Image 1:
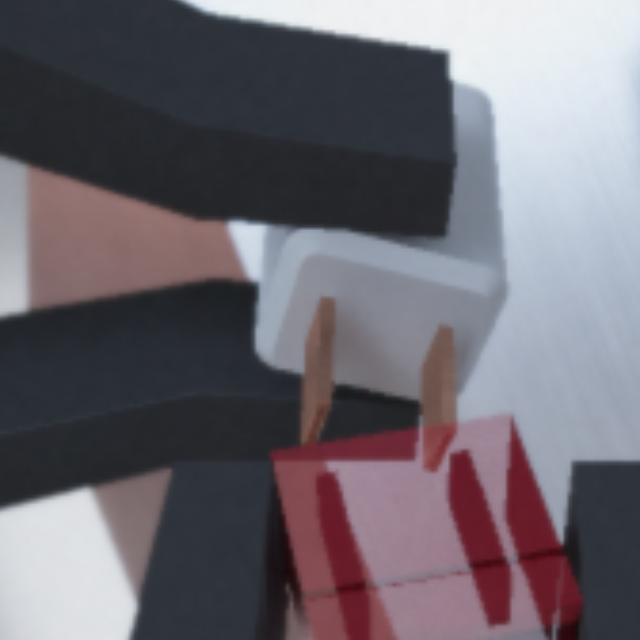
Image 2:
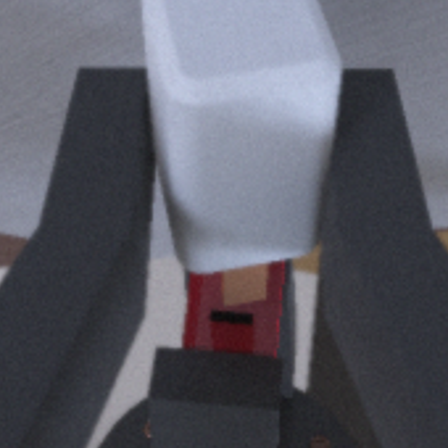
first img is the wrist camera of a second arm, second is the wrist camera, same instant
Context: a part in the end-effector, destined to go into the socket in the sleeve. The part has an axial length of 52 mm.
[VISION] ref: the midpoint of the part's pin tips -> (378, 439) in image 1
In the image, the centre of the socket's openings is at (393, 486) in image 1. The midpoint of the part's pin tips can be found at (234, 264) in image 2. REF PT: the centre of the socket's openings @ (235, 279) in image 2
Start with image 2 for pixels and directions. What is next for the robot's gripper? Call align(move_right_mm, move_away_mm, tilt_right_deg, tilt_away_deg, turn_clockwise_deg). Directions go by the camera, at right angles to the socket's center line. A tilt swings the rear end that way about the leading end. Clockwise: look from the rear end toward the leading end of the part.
align(0.0, 0.1, -2, -12, 18)
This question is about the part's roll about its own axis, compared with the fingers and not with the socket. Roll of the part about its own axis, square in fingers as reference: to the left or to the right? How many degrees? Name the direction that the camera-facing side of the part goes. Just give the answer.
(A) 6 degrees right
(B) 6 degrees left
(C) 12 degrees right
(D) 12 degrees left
C
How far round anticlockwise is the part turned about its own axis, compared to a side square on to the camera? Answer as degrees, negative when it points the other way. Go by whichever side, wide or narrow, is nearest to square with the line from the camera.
13
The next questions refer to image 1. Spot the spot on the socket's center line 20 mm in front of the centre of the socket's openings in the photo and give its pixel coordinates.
(352, 349)
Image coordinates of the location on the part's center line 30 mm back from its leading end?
(379, 246)
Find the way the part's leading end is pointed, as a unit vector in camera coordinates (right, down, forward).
[0.01, 0.78, -0.62]
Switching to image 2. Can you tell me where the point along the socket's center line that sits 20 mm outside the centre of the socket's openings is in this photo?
(233, 228)
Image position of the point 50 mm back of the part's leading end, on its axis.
(236, 23)
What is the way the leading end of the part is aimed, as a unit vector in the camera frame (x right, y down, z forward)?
[-0.01, 0.64, 0.77]
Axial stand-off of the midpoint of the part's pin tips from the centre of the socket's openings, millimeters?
6.5 mm
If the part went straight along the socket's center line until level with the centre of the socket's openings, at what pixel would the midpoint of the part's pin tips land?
(235, 279)
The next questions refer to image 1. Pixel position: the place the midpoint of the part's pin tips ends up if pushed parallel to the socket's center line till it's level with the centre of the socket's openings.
(392, 487)
